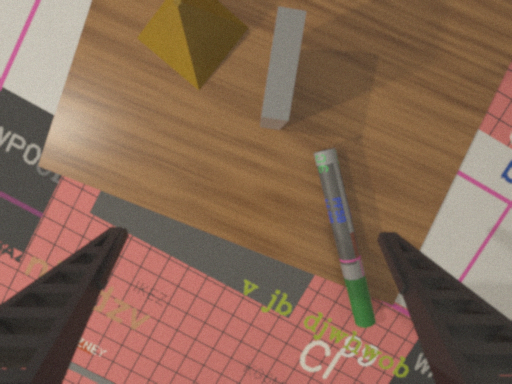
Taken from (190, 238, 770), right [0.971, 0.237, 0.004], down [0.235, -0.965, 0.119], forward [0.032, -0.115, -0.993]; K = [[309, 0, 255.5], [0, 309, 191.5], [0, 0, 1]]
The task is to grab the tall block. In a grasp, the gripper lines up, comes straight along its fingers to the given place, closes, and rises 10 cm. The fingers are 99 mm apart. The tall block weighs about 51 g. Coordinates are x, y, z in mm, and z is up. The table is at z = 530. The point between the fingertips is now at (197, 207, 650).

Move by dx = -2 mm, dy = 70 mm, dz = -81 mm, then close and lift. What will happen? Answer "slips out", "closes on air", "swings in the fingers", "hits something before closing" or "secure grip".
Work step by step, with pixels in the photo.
Open fingertips: (198, 93) and (355, 96)
Their height above the table: 39 mm
Way in: clear.
The fingers overlap it by 32 mm from their tips.
Width at the pads: 16 mm
Once gripped, the pads press on it head-on.
Weight: about 51 g
Center of mass: (278, 79)
The pads can hold that.
Answer: secure grip
